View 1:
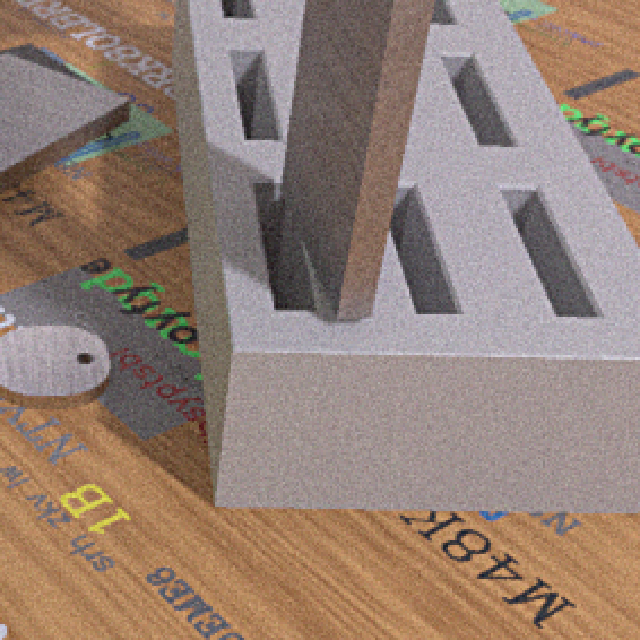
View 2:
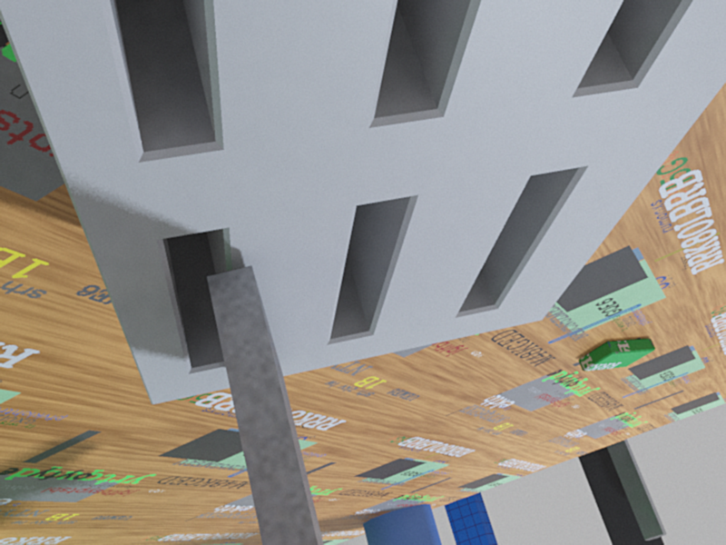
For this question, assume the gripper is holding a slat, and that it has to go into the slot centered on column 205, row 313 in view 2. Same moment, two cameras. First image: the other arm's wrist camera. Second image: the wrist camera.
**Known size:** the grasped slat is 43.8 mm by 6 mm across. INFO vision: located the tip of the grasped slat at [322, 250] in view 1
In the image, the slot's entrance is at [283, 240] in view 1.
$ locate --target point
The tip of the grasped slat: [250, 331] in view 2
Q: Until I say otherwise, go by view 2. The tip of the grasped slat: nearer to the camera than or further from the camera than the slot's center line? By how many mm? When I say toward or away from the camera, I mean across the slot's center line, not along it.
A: 6.5 mm further
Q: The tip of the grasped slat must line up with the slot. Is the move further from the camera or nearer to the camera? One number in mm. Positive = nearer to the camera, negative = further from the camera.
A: 6.5
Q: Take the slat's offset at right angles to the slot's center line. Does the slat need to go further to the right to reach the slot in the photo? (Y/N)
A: N
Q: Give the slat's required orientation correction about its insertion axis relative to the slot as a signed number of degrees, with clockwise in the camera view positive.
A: 6.8°
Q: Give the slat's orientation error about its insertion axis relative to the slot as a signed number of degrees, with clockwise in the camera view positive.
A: -6.8°
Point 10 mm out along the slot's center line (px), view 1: [289, 191]
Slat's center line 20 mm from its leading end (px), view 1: [339, 147]
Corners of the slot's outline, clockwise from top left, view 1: [252, 179], [289, 180], [317, 309], [275, 308]
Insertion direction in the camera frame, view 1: [-0.03, 0.72, 0.69]
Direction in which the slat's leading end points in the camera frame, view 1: [-0.03, 0.72, 0.69]
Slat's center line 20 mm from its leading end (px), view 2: [278, 456]
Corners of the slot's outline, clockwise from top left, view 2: [163, 241], [223, 231], [234, 363], [191, 372]
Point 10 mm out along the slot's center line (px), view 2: [218, 375]
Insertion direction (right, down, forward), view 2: [-0.26, -0.87, 0.41]
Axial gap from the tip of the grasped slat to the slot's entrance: 1.7 mm
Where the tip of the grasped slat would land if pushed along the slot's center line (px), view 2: [248, 321]
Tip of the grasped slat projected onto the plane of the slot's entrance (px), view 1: [321, 258]
